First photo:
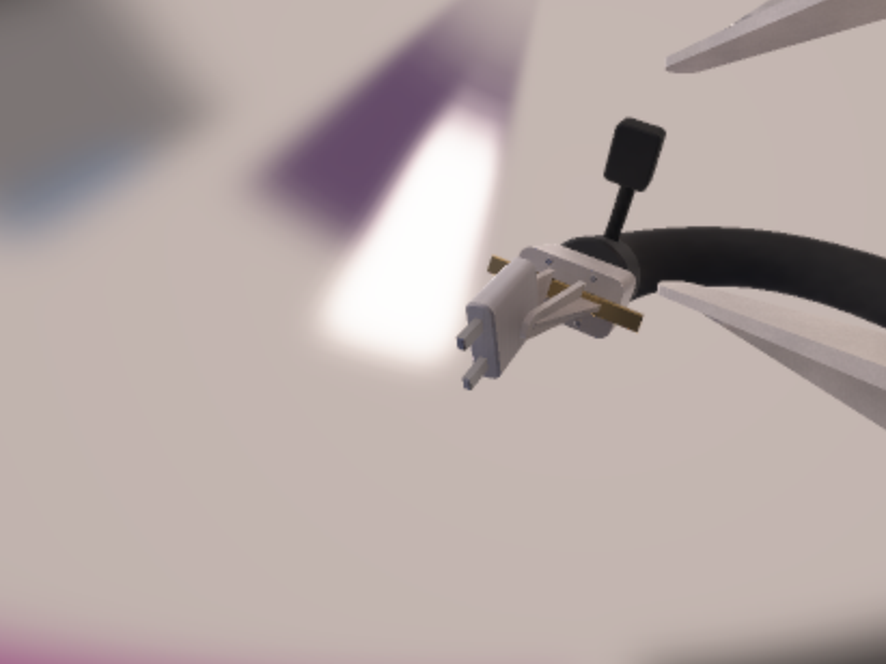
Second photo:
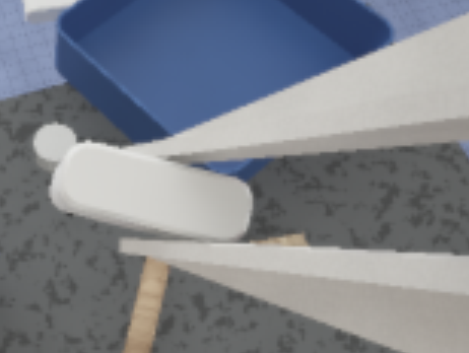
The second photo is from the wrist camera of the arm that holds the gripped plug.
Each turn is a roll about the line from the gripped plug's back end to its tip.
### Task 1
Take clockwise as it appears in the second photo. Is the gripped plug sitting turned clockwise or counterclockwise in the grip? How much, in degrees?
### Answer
Clockwise, 12 degrees
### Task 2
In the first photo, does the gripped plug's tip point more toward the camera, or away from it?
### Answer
Toward
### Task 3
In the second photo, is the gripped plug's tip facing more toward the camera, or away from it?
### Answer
Away
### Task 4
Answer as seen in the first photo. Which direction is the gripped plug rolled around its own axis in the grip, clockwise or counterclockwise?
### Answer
Counterclockwise
